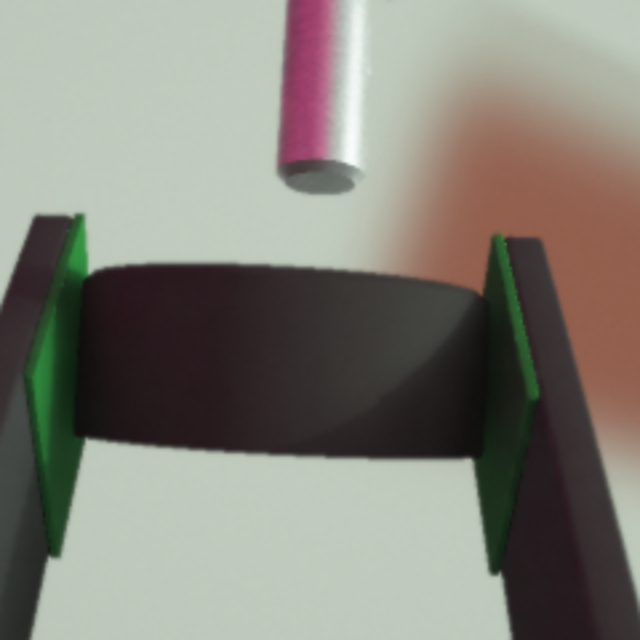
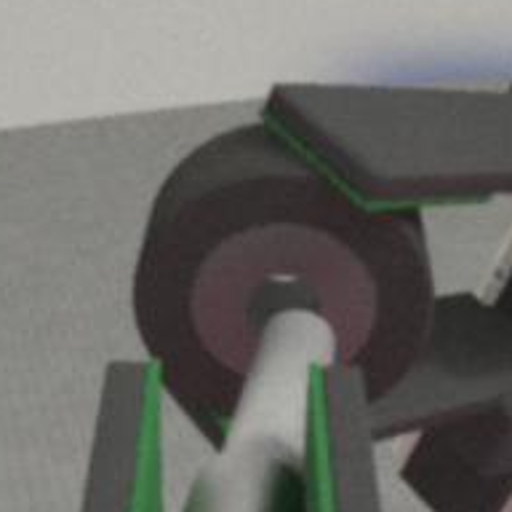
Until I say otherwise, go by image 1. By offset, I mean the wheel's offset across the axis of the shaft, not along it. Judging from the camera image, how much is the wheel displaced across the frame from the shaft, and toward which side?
3 mm toward the left

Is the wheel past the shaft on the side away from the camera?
Yes

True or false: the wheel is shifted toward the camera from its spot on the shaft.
False

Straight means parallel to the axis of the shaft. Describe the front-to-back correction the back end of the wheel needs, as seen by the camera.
Leaning toward the camera

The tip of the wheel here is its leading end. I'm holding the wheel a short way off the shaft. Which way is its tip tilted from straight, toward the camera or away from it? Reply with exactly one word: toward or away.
toward

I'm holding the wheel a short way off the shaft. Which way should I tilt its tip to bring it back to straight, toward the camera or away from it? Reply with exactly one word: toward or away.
away
